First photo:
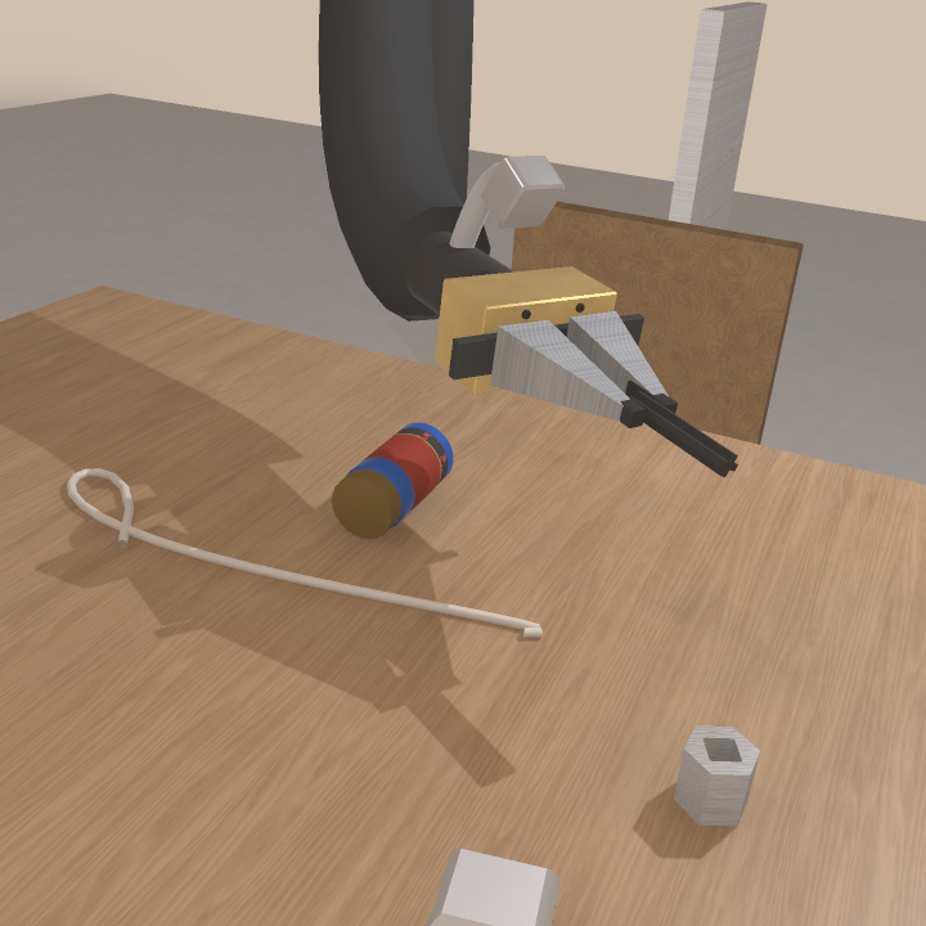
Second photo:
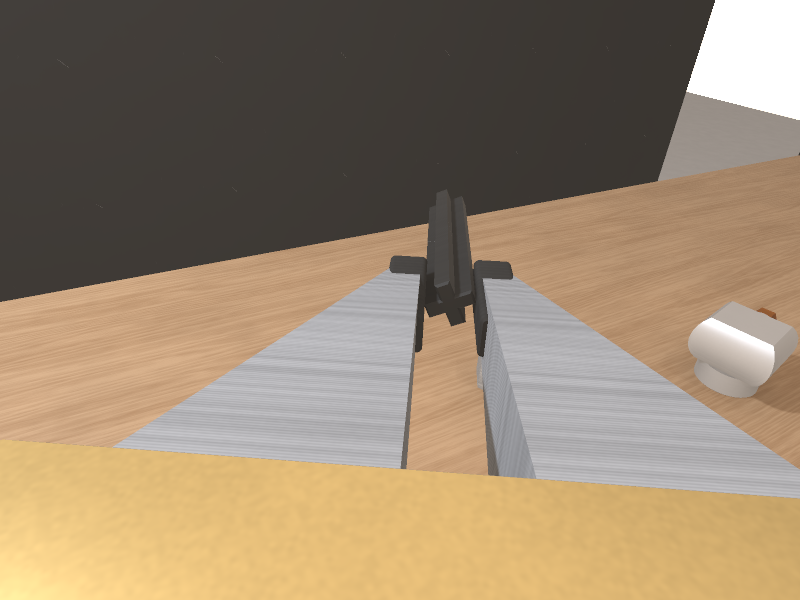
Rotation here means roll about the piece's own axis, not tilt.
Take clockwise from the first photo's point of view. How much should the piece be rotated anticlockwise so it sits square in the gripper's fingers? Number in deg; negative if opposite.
+24
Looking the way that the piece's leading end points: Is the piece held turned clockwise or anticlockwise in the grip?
anticlockwise
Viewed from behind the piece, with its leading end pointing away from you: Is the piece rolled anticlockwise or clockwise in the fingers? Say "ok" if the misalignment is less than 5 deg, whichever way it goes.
anticlockwise
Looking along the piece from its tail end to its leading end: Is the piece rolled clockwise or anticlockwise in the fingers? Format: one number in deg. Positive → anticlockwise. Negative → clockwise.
+24
